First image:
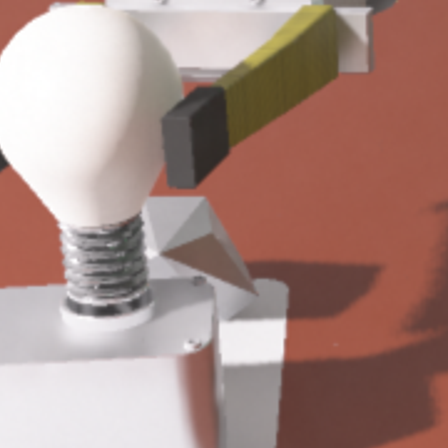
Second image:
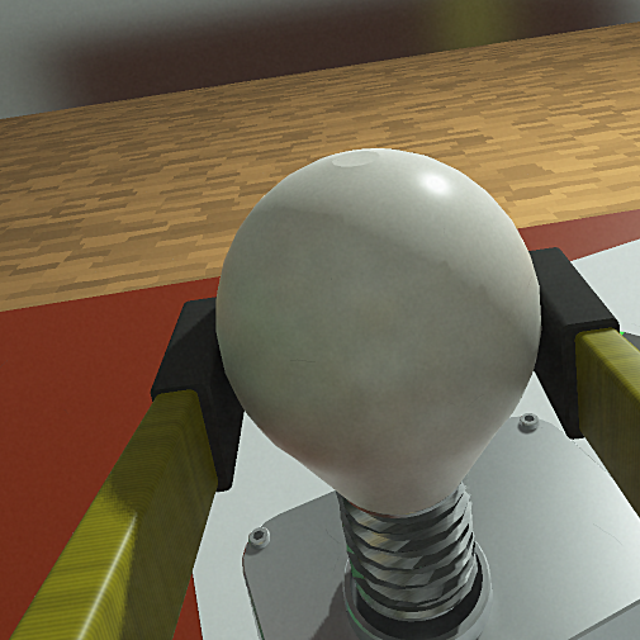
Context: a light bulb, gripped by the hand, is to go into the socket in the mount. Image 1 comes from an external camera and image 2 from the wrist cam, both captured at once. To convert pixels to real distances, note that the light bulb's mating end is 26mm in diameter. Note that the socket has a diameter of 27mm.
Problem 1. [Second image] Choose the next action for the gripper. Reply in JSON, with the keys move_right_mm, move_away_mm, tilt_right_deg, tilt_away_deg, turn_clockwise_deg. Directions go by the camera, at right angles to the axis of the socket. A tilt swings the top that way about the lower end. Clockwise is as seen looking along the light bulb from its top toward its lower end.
{"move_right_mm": 0.0, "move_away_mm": 0.2, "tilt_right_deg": 0, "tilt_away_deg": 0, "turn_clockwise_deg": 0}
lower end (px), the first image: [108, 289]
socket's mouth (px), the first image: [109, 297]
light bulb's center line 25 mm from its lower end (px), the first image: [99, 212]
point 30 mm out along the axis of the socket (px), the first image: [99, 205]
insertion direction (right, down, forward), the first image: [0.10, 0.88, 0.46]
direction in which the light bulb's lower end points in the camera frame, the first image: [0.11, 0.88, 0.47]
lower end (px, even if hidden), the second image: [414, 564]
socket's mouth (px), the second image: [415, 574]
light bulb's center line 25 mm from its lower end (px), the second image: [399, 463]
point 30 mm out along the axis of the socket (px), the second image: [397, 454]
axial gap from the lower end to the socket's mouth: 2.8 mm
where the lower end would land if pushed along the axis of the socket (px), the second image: [415, 575]
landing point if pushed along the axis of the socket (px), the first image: [109, 297]
